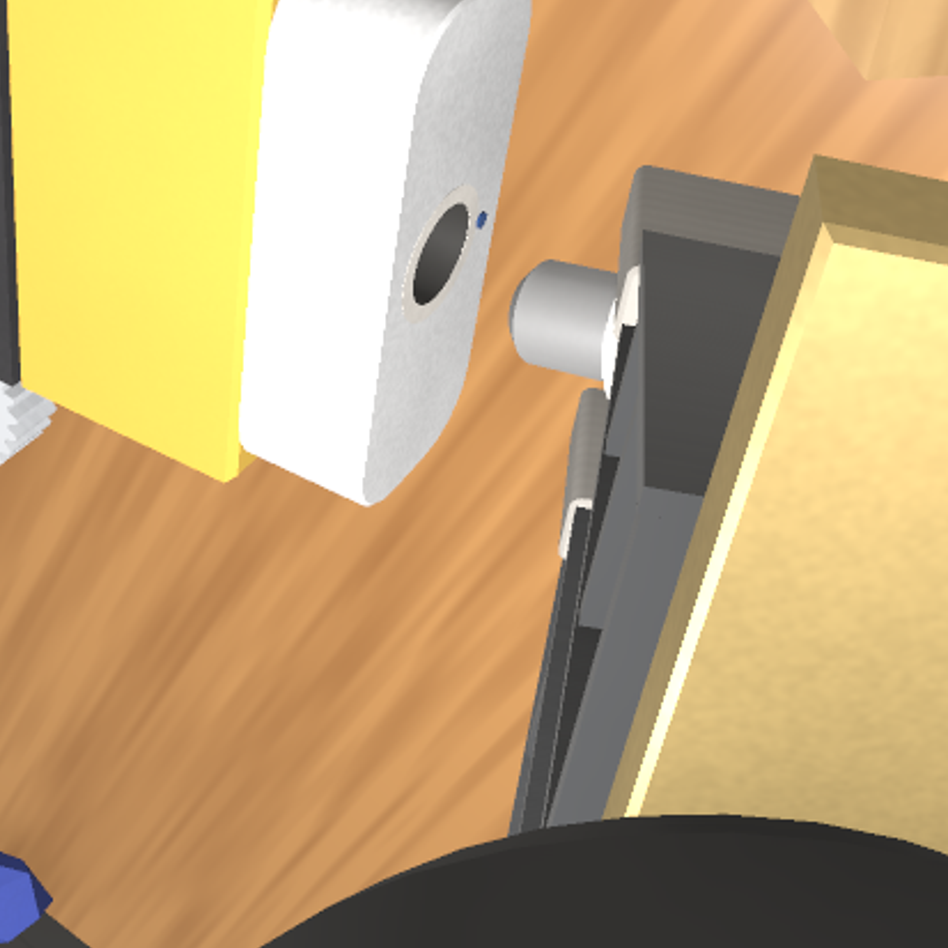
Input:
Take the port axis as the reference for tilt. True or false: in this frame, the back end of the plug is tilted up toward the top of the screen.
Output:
True
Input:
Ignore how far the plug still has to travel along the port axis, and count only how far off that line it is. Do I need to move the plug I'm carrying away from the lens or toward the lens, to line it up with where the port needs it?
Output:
I need to move it toward the lens.
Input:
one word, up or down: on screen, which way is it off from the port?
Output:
down
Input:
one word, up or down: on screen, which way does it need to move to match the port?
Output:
up
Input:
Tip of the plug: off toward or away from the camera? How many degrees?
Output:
Away, 15°
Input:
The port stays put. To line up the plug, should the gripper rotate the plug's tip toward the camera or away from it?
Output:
Rotate the tip 15° toward the camera.
